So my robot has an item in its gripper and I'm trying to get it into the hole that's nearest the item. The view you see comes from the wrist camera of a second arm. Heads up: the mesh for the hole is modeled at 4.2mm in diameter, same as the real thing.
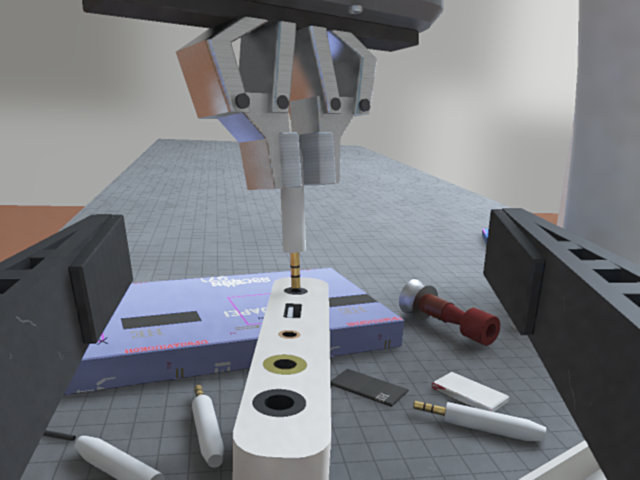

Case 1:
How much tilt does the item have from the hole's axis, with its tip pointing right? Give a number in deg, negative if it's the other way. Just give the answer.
5
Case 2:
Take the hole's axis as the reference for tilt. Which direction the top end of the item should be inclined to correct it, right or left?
It should be inclined to the right.
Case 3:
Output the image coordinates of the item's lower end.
(296, 288)
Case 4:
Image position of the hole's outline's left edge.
(290, 290)
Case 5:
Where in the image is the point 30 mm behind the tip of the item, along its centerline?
(292, 205)
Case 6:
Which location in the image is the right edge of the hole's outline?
(301, 291)
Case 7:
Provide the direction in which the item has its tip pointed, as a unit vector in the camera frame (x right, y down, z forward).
[0.03, 0.98, 0.20]
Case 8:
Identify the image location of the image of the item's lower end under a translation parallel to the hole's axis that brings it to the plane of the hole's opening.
(295, 290)
